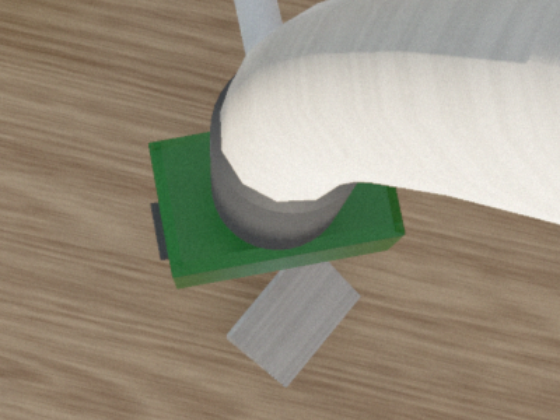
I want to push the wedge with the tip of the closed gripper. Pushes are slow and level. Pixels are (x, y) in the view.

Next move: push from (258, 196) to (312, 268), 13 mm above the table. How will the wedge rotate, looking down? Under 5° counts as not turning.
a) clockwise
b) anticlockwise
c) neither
a
